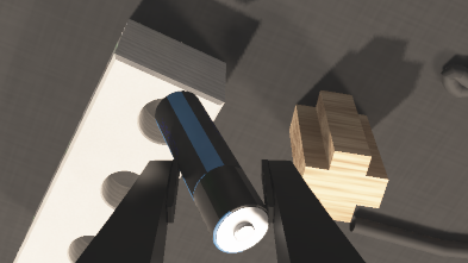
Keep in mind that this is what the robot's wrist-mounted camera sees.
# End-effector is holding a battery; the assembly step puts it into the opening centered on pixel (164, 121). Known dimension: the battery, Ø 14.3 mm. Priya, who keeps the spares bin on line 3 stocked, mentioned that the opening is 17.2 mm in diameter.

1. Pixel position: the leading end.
[177, 110]

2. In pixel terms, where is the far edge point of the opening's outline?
[160, 143]

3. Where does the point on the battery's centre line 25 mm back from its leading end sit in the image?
[206, 162]

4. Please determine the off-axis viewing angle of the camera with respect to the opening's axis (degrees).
34

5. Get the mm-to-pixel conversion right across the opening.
3.1

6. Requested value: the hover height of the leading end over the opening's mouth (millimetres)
12.6

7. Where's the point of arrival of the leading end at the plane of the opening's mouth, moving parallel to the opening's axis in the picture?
[181, 88]

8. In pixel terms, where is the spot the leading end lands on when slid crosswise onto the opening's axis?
[159, 145]

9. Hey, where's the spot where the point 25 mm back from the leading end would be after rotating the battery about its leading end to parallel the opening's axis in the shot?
[168, 163]

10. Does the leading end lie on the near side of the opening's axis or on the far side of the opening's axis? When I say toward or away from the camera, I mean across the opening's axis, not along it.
Near side

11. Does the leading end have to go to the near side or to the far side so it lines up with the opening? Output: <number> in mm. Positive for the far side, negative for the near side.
+13.4
